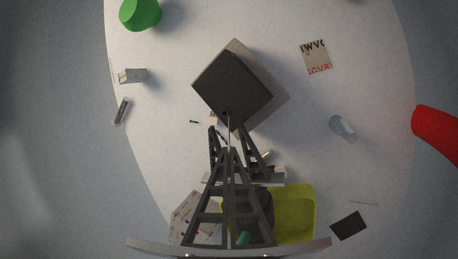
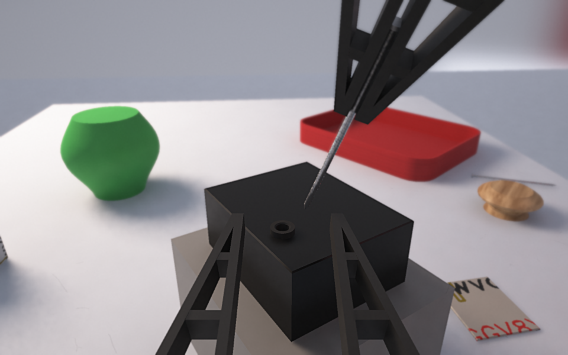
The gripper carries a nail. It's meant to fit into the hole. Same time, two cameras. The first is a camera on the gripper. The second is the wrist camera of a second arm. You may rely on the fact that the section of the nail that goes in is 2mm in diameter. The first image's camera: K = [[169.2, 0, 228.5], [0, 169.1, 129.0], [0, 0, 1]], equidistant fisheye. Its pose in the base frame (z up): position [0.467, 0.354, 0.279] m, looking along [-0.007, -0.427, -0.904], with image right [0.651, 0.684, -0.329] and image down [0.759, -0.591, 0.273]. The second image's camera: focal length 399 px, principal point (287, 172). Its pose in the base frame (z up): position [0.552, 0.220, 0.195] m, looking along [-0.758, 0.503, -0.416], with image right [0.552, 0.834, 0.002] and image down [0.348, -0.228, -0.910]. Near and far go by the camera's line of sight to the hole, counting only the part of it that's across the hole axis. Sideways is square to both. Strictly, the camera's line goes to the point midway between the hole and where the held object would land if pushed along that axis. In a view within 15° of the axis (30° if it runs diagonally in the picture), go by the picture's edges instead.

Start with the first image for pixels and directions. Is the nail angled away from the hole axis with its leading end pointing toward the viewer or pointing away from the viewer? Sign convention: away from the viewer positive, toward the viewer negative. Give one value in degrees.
4
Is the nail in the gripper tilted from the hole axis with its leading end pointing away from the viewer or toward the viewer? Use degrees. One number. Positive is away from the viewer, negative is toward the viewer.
4
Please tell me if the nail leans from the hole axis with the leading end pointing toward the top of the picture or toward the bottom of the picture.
up
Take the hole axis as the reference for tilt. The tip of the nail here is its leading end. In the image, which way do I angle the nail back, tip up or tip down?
Tip down
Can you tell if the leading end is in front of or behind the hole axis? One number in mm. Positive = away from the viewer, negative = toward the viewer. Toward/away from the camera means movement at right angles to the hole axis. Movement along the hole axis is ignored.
-6.6
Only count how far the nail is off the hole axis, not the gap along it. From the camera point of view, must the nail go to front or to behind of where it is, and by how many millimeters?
To behind, 6.6 mm
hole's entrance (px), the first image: (224, 113)
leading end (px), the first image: (229, 115)
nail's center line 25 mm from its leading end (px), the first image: (229, 132)
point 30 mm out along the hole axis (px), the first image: (212, 119)
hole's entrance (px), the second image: (282, 226)
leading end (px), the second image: (304, 209)
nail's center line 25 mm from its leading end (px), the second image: (326, 164)
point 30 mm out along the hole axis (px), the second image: (282, 148)
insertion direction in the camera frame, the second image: [0.00, 0.91, 0.42]
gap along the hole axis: 8.1 mm
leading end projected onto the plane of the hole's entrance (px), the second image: (304, 229)
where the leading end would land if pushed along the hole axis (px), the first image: (231, 114)
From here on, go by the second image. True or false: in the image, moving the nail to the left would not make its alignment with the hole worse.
True
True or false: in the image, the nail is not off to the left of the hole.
True
